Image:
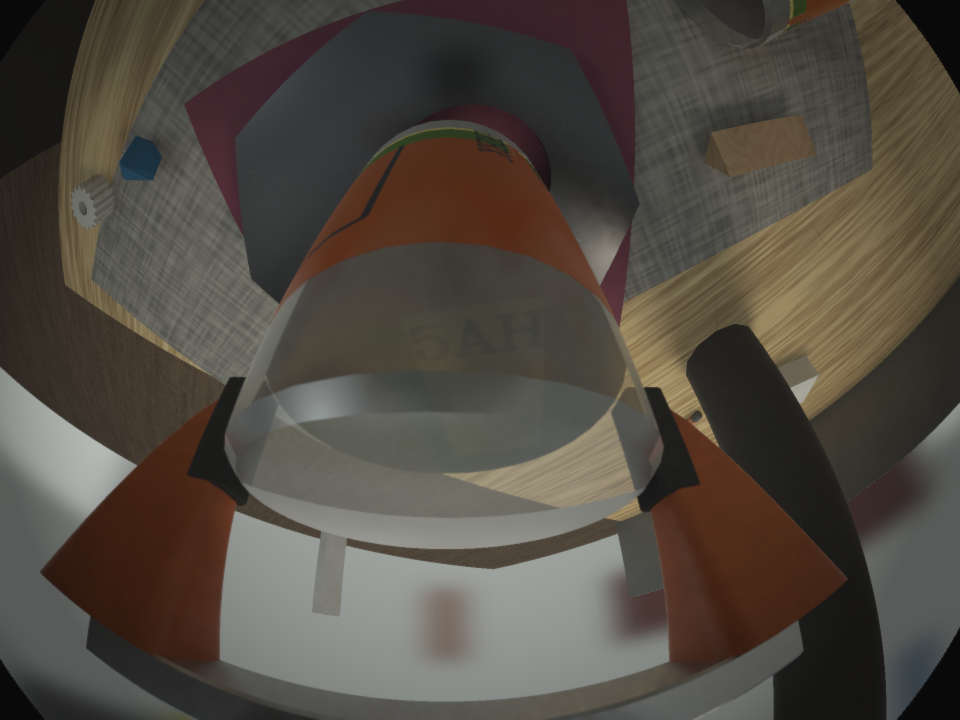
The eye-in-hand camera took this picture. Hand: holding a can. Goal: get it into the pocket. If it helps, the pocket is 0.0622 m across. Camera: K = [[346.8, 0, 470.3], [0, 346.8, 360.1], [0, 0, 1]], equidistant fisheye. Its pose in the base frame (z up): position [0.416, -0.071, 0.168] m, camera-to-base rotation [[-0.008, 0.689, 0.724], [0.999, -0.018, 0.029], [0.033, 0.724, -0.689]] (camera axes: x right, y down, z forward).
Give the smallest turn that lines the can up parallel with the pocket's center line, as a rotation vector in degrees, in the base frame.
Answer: [0, -3, 0]
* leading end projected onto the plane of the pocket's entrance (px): [450, 186]

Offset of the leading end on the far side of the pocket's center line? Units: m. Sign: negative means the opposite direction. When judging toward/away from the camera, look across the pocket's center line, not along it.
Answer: 0.0015

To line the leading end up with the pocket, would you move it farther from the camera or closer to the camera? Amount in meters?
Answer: closer, 0.0015 m
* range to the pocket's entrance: 13.9 cm
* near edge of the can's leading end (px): [445, 125]

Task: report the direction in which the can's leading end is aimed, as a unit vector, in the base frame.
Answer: [-0.06, 0.00, -1.00]
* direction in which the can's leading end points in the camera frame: [-0.03, -0.76, 0.65]

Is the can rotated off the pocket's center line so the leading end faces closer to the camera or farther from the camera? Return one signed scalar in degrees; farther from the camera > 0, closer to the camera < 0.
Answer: -3

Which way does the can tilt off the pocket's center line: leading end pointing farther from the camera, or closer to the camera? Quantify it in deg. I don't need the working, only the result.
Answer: closer, 3 degrees

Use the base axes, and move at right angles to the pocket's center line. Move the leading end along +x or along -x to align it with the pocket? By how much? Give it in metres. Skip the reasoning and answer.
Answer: -x, 0.0017 m
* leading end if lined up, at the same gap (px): [474, 202]
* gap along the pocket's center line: 0.0235 m
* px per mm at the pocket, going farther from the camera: 2.4
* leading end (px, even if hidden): [449, 207]
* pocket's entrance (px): [471, 182]
